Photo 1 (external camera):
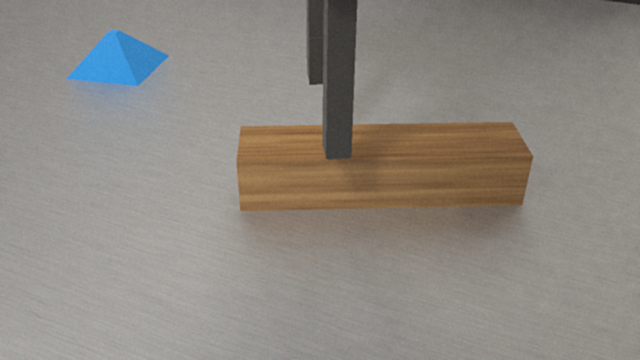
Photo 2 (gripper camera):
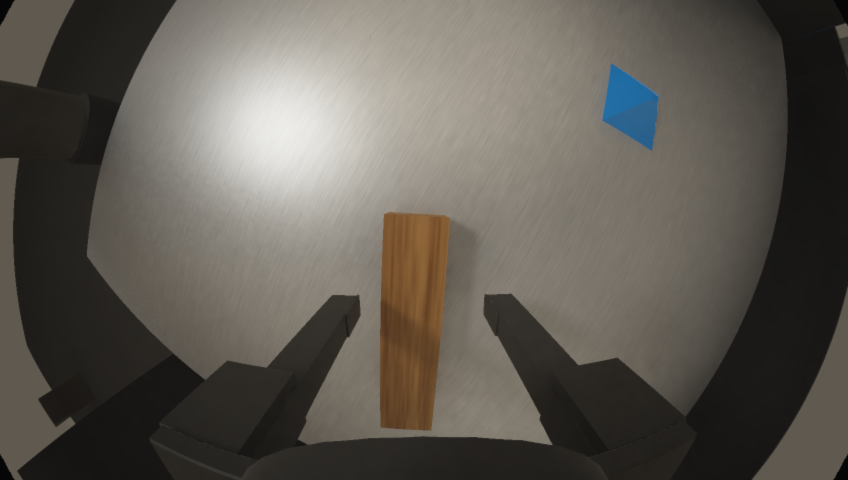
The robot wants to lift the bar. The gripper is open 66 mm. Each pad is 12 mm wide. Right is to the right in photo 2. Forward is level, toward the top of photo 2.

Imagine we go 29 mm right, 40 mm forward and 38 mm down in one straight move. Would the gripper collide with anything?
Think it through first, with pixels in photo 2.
Path of the gripper's tip: (421, 305) to (467, 223)
Height above the table: 45 mm to 7 mm
After 24 mm, a finger hits the bar at (382, 275).
Answer: Yes.
